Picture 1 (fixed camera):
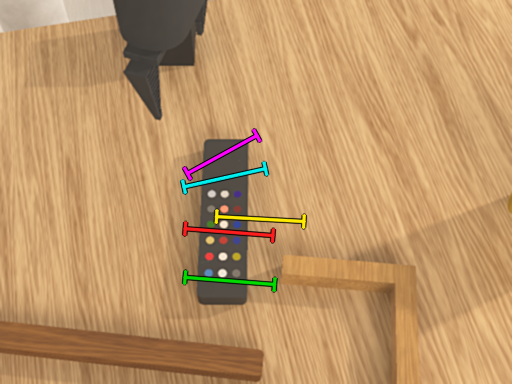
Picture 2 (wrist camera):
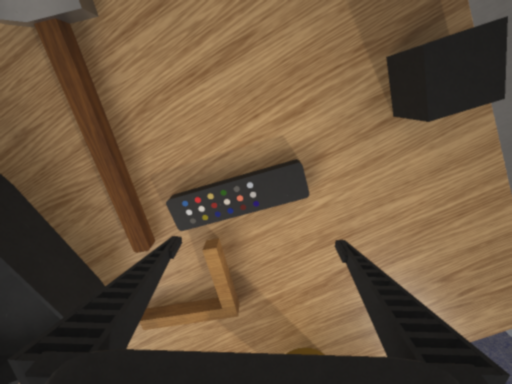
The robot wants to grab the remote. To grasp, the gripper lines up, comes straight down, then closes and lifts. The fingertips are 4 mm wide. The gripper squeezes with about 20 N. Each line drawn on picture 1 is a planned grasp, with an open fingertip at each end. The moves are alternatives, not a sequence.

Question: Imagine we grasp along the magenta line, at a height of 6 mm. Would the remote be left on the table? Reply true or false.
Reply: true

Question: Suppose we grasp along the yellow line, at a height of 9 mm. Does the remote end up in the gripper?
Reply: No.
